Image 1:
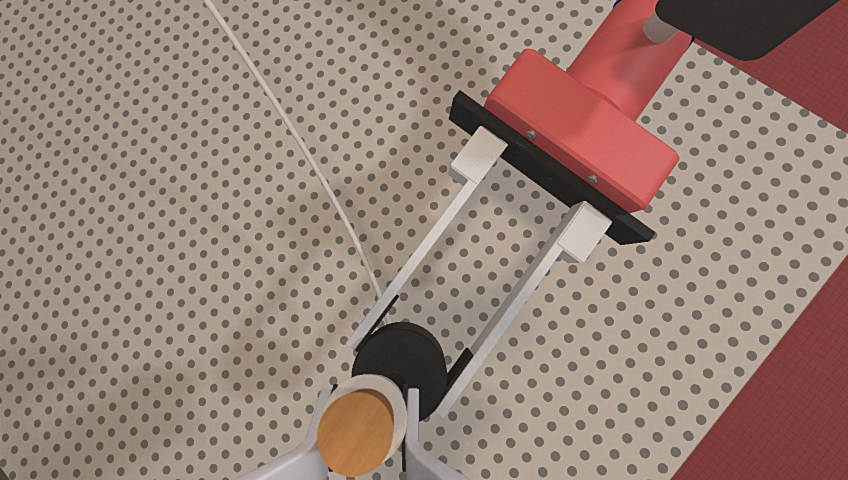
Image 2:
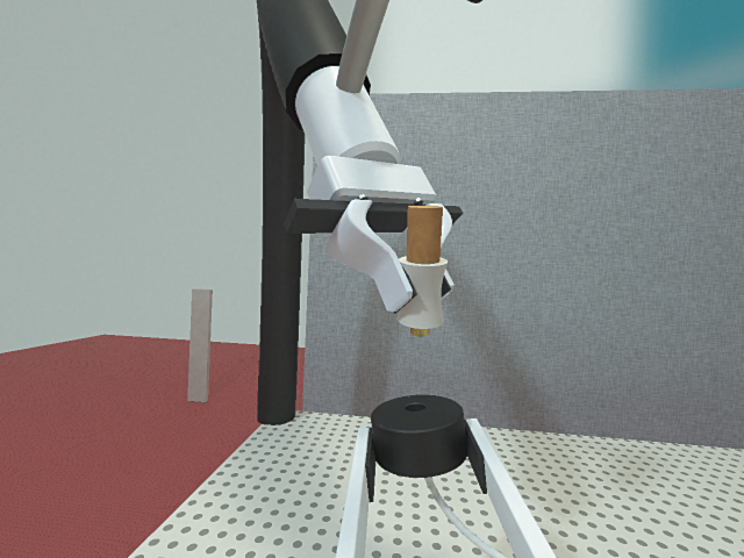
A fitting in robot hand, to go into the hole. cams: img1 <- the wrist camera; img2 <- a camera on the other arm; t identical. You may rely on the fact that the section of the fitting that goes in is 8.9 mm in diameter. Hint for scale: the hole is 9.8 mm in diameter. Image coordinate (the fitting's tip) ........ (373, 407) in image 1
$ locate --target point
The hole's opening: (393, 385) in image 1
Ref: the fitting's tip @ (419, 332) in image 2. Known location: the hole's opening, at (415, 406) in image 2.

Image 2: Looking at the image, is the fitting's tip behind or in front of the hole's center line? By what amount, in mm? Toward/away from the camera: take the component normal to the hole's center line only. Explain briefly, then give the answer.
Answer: Image 2: tip at (419, 332), hole at (415, 406)
Image 1: tip at (373, 407), hole at (393, 385)
Let g be the gap along the axis, d the offset away from image 2's camera, and s the offset to the right in image 2
s ≈ 5.7 mm
In image 2 it looks 32.0 mm out along the axis: 0.93 g + 0.36 d - 0.01 s = 32.0
In image 1 it looks 8.4 mm out along the axis: 0.32 g + 0.85 d - 0.42 s = 8.4
Solving: g = 34.6 mm, d = -0.3 mm
So: In front, 0.3 mm
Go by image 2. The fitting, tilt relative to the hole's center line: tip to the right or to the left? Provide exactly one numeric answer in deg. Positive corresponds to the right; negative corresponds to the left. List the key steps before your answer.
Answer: Tip at (419, 332)
50 mm back along its center line: (424, 225)
If it were straight, that would be at (408, 226)
The difference has a component of 15.0 px to the right
At about 2.26 px/mm, that's 15.0 / 2.26 = 6.6 mm
Its tail end leans asin(6.6 / 50) = 8° that way, so its tip points to the left
So: -8
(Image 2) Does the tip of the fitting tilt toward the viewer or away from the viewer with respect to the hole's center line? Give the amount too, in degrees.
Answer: Away, 16°
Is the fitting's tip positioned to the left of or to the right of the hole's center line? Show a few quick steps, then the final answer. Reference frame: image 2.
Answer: Tip at (419, 332), hole at (415, 406)
Gap along the axis ≈ 34.5 mm
Pushed straight in, it lands at (427, 406)
Its miss has a component of 12.4 px to the right
Scale that way ≈ 2.15 px/mm
Offset = 12.4 / 2.15 = 5.8 mm
So: Right
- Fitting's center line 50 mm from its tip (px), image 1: (359, 427)
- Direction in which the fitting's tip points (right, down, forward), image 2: [0.00, 0.96, 0.28]
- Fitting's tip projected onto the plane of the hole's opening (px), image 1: (384, 376)
